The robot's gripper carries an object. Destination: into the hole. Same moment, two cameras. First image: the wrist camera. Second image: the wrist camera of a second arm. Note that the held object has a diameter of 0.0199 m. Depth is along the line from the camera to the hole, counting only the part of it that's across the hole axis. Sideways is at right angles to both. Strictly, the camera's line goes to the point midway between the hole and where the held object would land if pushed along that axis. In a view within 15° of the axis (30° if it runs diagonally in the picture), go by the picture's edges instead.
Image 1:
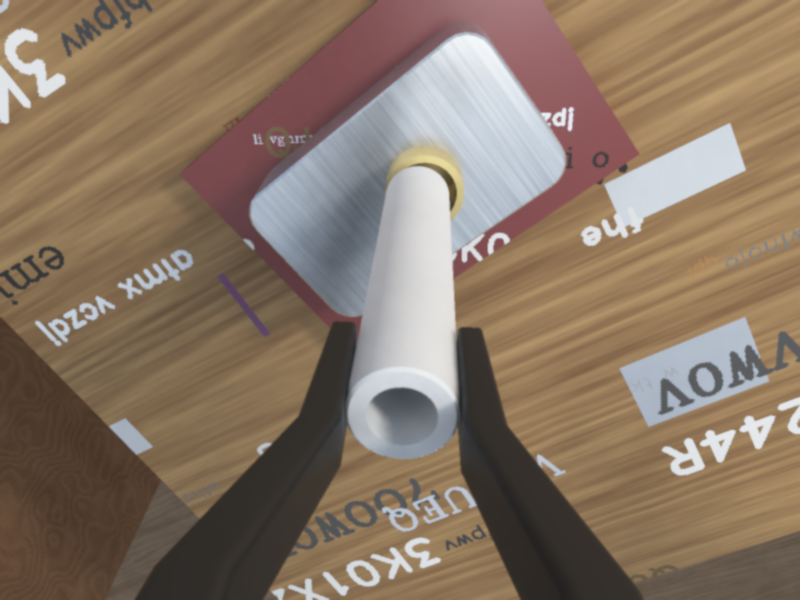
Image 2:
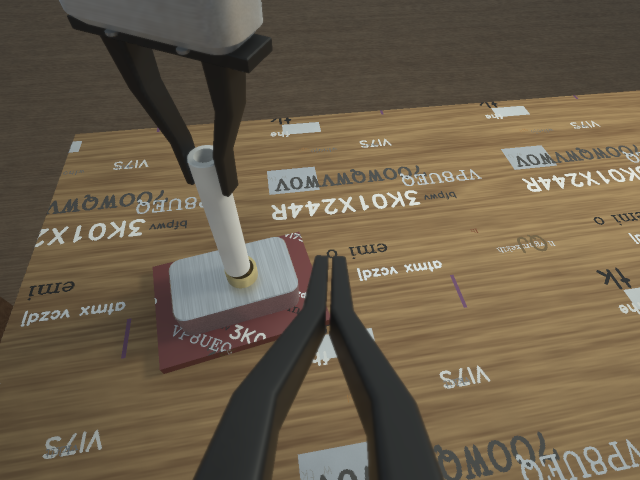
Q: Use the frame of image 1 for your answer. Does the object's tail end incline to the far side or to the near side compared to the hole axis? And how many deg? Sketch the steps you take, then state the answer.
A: If it were straight, the object would be seen about 21° from end-on
It's seen about 20° from end-on
Its tail end leans 21 - 20 = 1° to the near side, so its tip points to the far side
=> Near side, 1°
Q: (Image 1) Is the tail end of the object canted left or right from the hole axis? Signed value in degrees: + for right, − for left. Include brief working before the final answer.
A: Tip at [417, 196]
50 mm back along its center line: [412, 264]
If it were straight, that would be at [415, 268]
The difference has a component of 2.9 px left
At about 3.98 px/mm, that's 2.9 / 3.98 = 0.7 mm
Its tail end leans asin(0.7 / 50) = 1° that way, so its tip points right
=> -1
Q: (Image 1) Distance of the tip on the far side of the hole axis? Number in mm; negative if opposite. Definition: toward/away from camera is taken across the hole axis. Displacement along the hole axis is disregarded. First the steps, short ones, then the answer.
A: Image 1: tip at [417, 196], hole at [424, 194]
Image 2: tip at [237, 266], hole at [240, 268]
Let g be the gap along the axis, d the offset away from image 1's camera, and s the offset to the right in image 1
s ≈ -2.2 mm
In image 1 it looks 0.9 mm out along the axis: 0.35 g + 0.94 d + 0.01 s = 0.9
In image 2 it looks 1.9 mm out along the axis: 0.56 g - 0.62 d - 0.54 s = 1.9
Solving: g = 1.7 mm, d = 0.4 mm
=> 0.4
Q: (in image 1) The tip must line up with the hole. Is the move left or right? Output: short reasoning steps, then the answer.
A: Tip at [417, 196], hole at [424, 194]
Gap along the axis ≈ 1.6 mm
Pushed straight in, it lands at [417, 195]
Its miss has a component of 6.9 px left
Scale that way ≈ 3.14 px/mm
Offset = 6.9 / 3.14 = 2.2 mm
=> Right
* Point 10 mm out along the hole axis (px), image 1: [424, 205]
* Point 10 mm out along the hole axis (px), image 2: [238, 261]
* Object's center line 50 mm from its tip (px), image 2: [225, 225]
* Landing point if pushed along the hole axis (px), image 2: [237, 267]
